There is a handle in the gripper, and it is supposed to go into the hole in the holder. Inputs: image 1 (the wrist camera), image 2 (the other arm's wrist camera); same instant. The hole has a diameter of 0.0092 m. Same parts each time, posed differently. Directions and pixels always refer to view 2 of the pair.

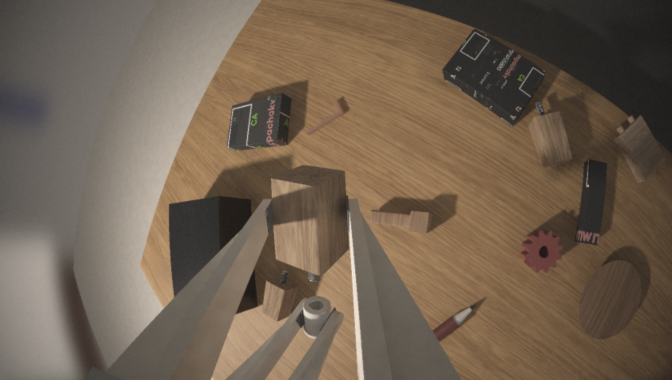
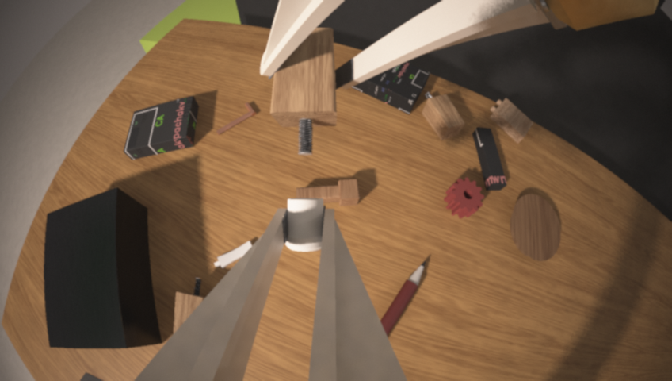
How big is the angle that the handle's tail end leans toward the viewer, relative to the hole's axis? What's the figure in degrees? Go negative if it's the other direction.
0
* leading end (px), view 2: (305, 154)
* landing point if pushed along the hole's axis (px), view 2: (305, 198)
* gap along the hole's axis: 2.35 cm

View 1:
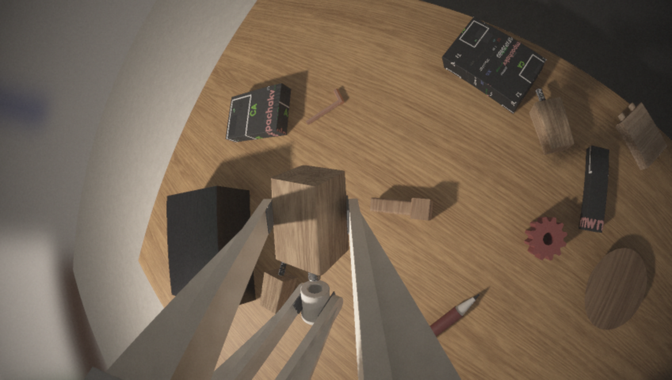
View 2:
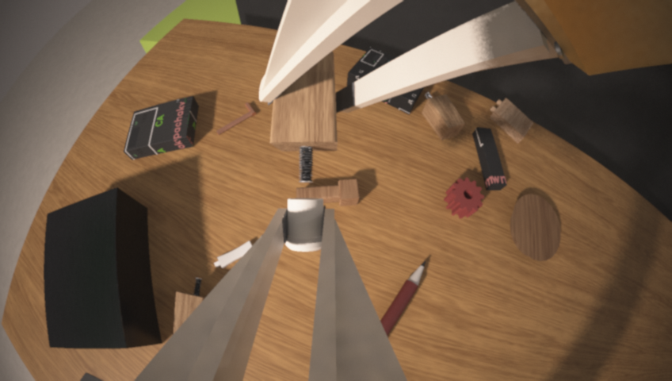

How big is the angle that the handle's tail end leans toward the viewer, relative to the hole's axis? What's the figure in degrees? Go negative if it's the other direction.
0
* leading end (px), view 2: (306, 182)
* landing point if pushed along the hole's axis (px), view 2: (306, 198)
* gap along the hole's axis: 0.86 cm

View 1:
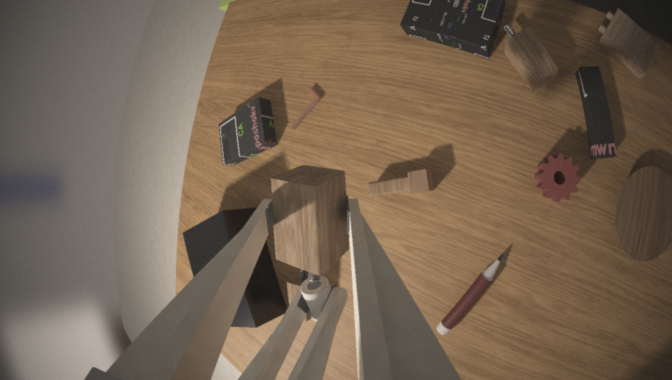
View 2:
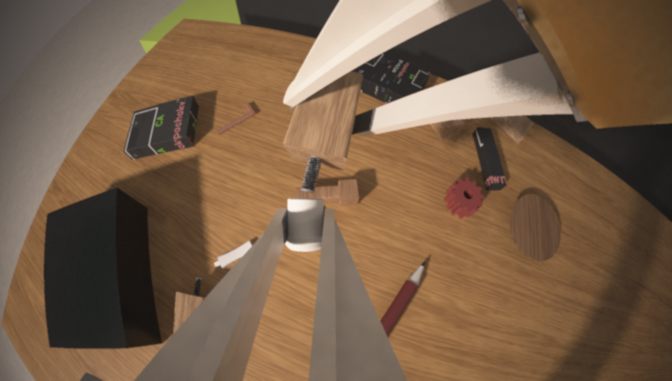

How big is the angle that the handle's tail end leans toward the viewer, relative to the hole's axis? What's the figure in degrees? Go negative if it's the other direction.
-6
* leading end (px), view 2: (307, 191)
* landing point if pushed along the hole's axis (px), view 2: (307, 198)
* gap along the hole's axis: 0.38 cm

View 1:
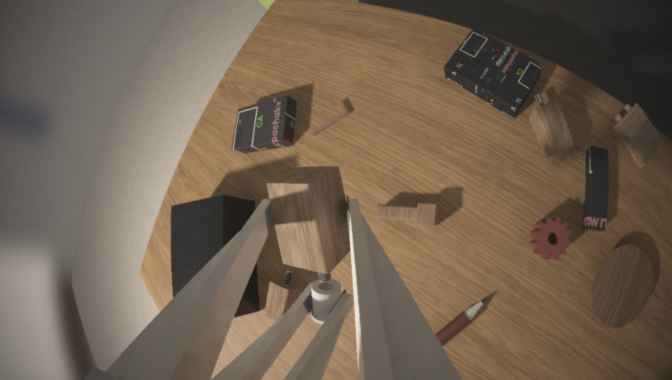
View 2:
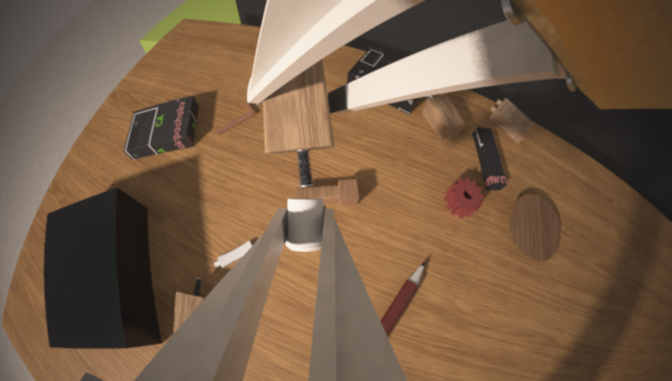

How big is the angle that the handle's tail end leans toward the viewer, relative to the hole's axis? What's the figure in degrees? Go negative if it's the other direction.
6
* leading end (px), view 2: (306, 185)
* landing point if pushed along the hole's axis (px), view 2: (306, 198)
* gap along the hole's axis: 0.68 cm

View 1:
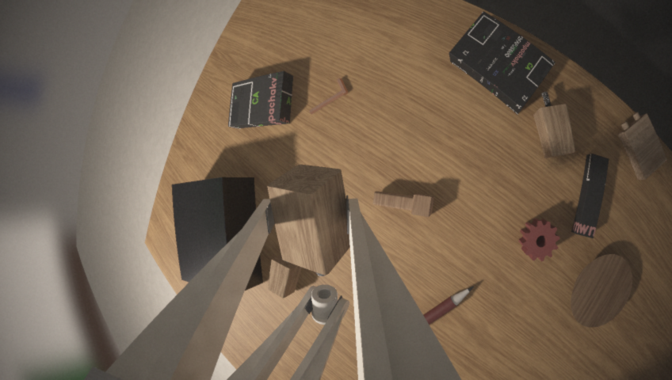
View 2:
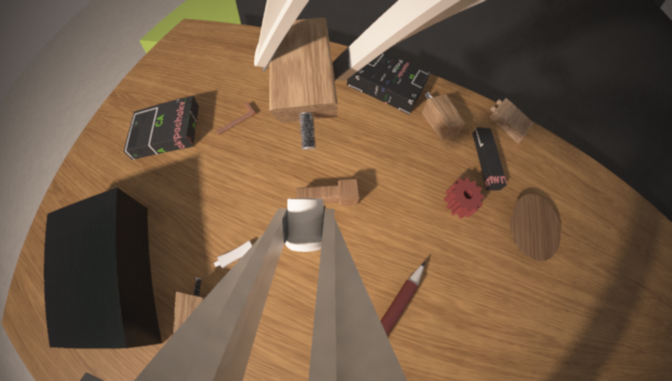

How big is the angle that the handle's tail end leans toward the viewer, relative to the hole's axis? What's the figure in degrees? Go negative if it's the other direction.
2
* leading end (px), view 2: (309, 148)
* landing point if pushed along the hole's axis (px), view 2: (308, 198)
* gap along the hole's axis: 2.58 cm

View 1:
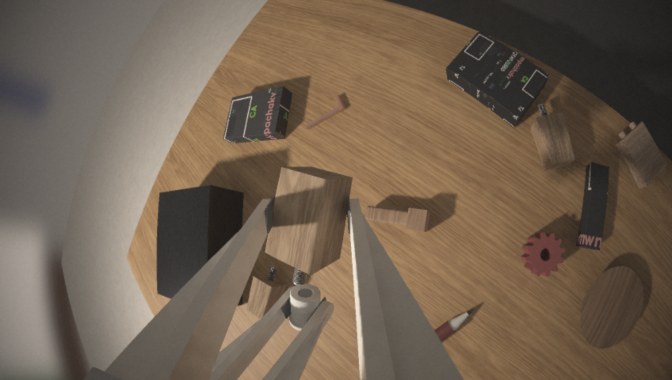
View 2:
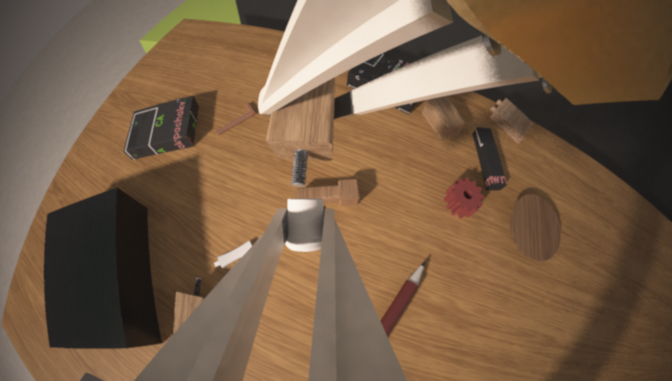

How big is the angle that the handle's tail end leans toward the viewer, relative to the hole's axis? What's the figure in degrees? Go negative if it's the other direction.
-9
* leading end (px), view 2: (298, 185)
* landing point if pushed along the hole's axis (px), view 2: (298, 198)
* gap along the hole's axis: 0.69 cm
